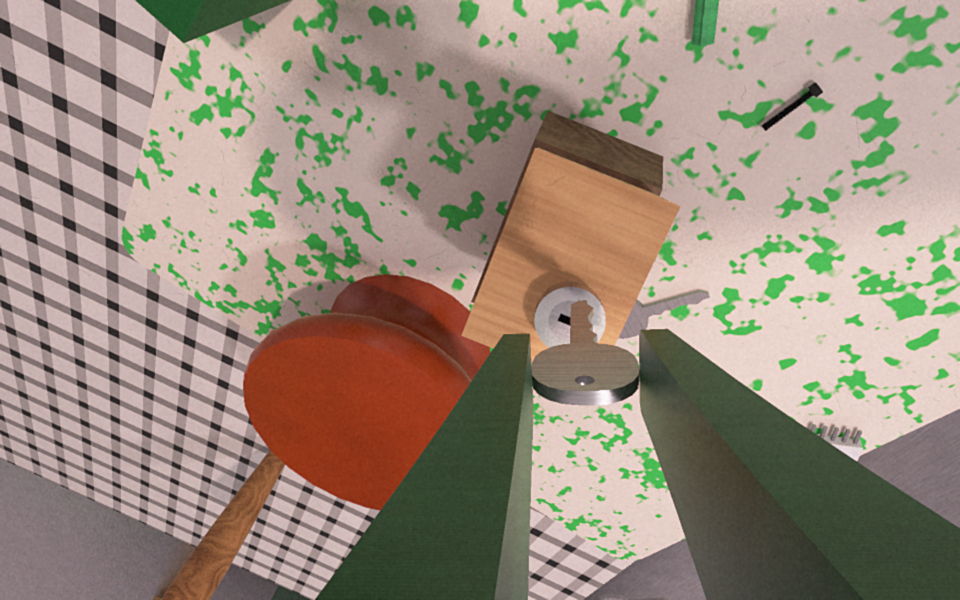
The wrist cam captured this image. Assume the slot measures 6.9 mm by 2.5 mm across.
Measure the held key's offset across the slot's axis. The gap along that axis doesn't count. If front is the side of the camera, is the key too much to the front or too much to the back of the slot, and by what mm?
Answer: Too much to the front, 6.5 mm.
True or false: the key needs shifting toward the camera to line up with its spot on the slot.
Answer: False
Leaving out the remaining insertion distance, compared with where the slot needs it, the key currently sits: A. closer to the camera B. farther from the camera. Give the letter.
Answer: A
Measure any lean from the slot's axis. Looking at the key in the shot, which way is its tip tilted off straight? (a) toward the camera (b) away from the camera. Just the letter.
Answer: a
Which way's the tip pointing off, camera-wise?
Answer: Toward the camera.
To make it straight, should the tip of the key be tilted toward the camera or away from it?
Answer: The tip should be tilted 6° away from the camera.
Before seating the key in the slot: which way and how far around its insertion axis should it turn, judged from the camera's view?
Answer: clockwise 25°
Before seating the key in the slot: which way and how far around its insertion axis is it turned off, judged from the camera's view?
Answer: counterclockwise 25°
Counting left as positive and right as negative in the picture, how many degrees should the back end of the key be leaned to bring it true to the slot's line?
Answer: -3°
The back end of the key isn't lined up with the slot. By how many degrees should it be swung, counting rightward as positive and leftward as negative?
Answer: +3°
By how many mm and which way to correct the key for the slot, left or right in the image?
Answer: 4.4 mm left
